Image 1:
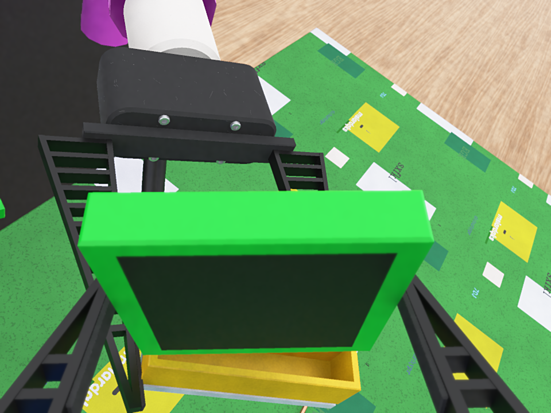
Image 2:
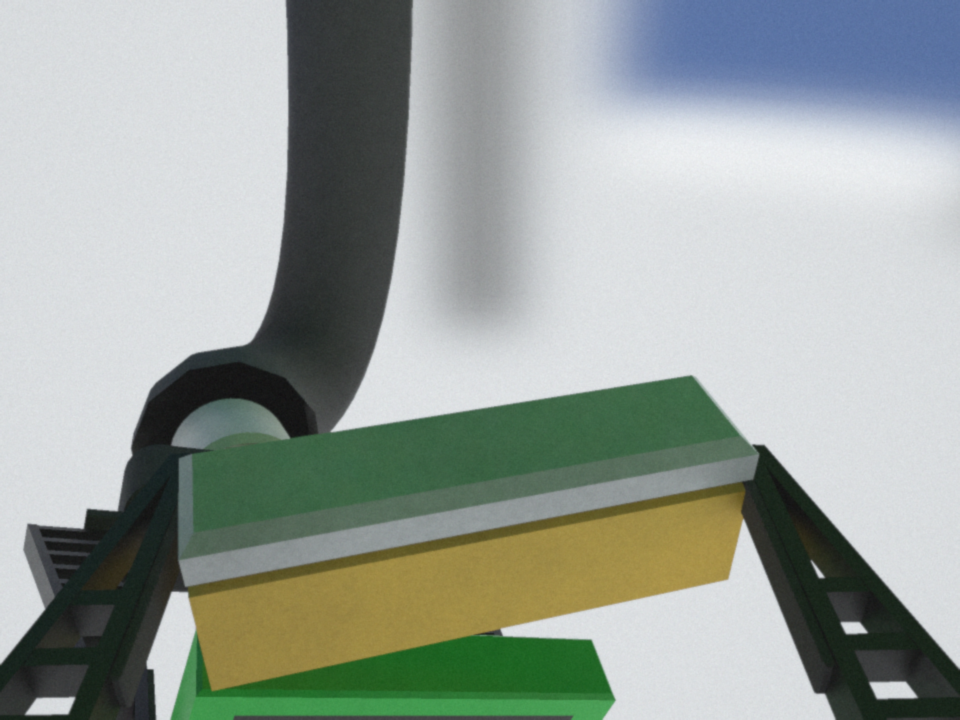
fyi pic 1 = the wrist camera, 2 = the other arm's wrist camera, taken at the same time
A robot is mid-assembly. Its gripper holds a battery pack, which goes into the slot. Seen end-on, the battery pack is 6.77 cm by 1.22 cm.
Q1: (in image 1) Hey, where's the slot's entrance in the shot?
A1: (261, 351)

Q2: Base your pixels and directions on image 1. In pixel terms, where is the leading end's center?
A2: (257, 334)

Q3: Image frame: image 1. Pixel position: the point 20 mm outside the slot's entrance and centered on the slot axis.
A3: (283, 329)

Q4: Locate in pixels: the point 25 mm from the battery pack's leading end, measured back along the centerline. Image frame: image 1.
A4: (257, 301)

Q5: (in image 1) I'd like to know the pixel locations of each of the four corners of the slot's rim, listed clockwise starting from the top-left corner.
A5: (162, 319), (350, 345), (354, 382), (157, 358)

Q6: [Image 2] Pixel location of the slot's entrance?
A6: (470, 584)

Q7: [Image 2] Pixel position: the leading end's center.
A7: (420, 661)

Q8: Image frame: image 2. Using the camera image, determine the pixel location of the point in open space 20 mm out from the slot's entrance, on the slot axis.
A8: (469, 670)

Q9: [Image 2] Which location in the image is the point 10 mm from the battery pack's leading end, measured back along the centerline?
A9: (401, 699)

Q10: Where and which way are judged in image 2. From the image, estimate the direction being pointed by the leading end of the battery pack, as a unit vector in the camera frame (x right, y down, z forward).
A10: [0.34, -0.79, -0.51]

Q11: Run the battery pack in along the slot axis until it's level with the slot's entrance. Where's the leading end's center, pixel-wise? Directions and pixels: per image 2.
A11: (416, 586)

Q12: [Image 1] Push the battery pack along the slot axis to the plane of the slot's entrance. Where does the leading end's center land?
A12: (240, 353)

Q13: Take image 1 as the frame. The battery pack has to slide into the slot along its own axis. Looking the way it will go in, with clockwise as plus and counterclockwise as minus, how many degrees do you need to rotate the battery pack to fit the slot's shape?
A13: +2°

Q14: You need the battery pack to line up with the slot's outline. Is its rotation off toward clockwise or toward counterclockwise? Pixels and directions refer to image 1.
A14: It's off toward counterclockwise.

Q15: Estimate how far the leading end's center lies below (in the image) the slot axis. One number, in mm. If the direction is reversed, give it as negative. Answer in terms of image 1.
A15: +1.6

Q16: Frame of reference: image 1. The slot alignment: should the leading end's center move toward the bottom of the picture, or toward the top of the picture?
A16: up

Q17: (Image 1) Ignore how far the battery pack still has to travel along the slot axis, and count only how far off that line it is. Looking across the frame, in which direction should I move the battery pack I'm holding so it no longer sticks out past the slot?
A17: To the right.

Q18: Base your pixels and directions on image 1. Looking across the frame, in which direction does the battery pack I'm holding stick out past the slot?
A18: To the left.

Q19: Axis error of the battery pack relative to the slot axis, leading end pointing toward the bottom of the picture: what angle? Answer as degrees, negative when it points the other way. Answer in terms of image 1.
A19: -3

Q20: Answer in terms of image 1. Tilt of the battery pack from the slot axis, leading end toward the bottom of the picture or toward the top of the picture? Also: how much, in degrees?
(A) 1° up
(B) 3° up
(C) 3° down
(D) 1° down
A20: B

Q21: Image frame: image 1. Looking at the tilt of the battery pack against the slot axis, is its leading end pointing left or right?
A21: right

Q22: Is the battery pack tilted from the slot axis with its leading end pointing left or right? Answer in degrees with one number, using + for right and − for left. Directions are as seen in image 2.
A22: +19

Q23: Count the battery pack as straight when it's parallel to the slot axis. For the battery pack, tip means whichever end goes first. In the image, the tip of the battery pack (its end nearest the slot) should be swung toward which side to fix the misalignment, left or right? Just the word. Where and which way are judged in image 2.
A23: left
